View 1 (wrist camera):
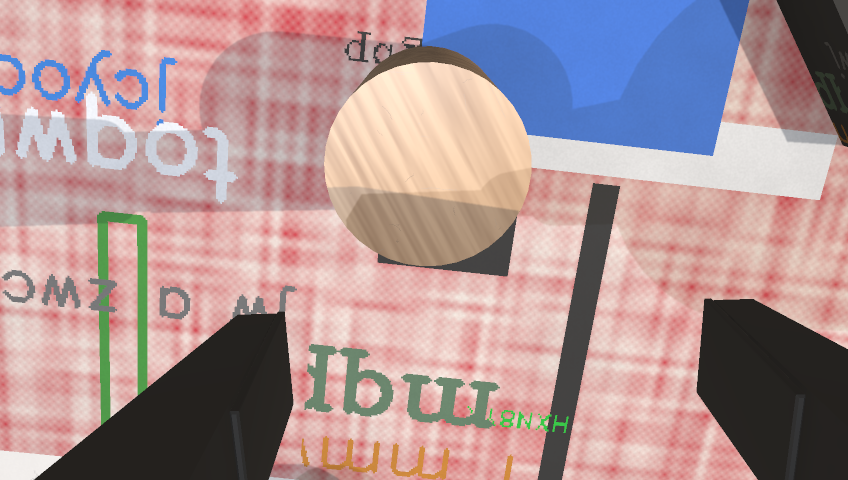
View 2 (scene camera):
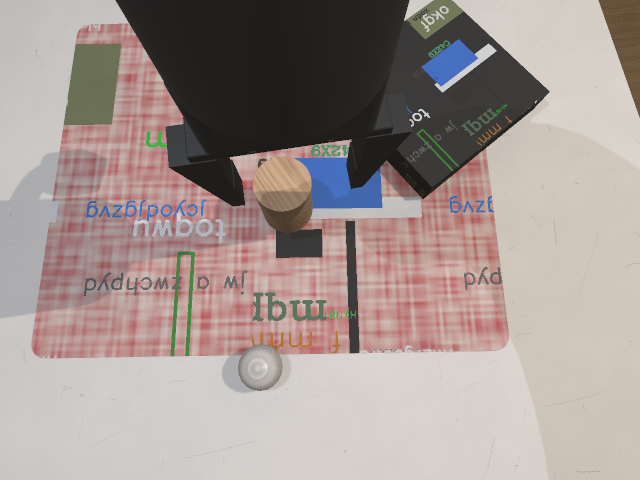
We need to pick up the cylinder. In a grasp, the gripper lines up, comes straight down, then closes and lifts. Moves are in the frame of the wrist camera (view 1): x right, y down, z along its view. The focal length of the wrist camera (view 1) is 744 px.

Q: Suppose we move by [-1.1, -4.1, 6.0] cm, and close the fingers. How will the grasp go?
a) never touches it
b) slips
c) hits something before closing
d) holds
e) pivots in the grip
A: d

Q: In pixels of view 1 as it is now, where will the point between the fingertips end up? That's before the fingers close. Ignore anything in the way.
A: [424, 143]

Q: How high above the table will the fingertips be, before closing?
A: 3.6 cm

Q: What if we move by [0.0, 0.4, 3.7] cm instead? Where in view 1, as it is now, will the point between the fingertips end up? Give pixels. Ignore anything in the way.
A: [475, 346]

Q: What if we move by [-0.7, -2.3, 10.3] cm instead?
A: [438, 224]
